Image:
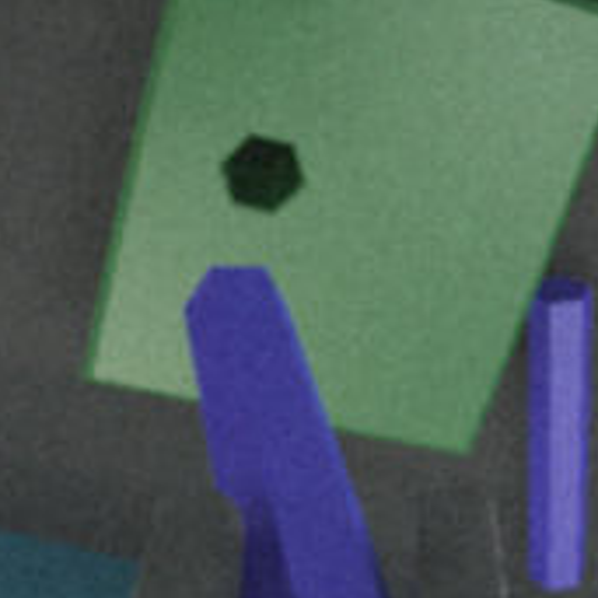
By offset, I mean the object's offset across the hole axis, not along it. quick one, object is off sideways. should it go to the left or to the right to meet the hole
to the right

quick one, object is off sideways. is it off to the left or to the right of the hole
to the left

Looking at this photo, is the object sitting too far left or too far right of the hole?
It's sitting too far left.

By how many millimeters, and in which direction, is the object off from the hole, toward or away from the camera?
1.8 mm toward the camera

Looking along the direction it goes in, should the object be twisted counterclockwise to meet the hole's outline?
No.

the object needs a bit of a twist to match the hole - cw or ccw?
cw

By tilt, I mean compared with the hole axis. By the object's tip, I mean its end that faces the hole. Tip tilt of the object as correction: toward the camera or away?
As correction, the tip should be tilted 2° away from the camera.

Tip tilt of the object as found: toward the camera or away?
As found, the tip is tilted 2° toward the camera.

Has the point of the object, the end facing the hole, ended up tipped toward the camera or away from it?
Toward the camera

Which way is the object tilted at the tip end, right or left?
Left

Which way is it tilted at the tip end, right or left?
left
